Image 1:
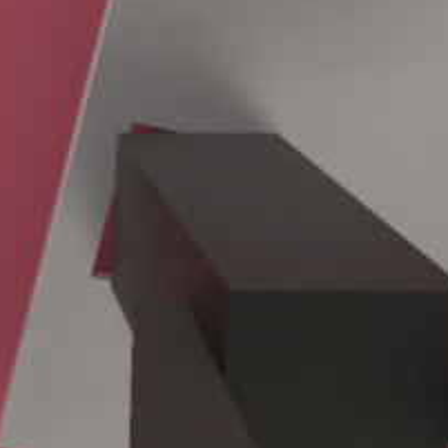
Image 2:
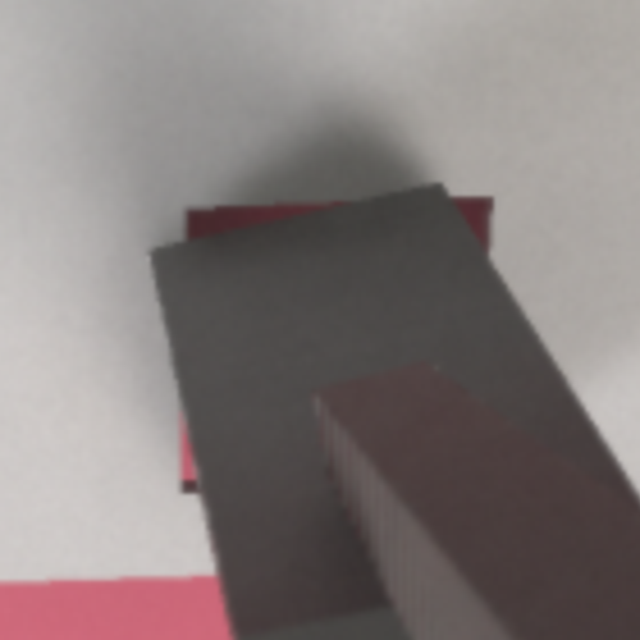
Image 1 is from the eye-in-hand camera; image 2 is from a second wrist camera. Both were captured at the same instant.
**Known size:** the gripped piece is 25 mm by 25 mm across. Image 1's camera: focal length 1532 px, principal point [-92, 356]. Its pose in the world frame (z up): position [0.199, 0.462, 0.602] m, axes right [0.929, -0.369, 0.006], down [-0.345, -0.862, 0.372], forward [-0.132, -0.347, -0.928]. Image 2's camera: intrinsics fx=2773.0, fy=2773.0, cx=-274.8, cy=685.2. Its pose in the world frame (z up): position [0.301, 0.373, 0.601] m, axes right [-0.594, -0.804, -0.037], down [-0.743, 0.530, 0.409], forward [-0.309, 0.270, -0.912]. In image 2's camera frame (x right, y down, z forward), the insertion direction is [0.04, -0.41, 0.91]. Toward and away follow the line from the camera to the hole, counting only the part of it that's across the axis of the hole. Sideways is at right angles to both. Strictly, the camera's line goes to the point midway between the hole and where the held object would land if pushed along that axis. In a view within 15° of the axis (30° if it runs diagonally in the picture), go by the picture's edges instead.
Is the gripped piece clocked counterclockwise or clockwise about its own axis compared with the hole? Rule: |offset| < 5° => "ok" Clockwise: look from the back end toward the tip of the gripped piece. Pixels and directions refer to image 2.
Counterclockwise
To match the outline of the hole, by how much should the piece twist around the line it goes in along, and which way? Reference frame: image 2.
Clockwise, 12°.
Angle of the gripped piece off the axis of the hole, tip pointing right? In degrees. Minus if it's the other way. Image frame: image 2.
2
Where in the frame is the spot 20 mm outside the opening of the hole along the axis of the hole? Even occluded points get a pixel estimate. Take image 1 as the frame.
[213, 256]
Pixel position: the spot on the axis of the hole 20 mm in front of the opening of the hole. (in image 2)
[373, 422]
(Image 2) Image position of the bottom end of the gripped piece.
[318, 352]
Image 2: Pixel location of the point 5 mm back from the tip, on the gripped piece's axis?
[325, 370]
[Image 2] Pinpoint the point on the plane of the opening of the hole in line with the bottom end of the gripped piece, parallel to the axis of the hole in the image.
[317, 350]
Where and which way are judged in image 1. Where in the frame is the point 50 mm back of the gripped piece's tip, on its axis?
[264, 305]
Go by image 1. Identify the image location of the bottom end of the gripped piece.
[192, 210]
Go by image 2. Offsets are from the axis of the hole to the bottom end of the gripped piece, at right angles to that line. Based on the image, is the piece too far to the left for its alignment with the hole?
Yes
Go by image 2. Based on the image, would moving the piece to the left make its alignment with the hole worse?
Yes
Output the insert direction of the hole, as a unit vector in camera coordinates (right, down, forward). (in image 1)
[-0.01, -0.37, 0.93]
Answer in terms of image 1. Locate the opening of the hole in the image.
[189, 217]
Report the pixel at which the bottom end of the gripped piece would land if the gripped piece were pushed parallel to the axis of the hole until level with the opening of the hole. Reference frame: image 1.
[191, 209]
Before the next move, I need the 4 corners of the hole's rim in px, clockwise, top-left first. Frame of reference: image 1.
[131, 122], [291, 155], [244, 307], [90, 276]
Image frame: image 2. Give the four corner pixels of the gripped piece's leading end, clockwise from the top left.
[148, 249], [441, 181], [485, 454], [203, 514]
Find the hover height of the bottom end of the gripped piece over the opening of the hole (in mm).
0.7 mm
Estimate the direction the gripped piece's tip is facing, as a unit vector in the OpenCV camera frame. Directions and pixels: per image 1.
[-0.01, -0.33, 0.94]
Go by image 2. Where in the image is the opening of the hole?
[332, 348]
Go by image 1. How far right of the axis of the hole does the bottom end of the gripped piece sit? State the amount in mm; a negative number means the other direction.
0.9
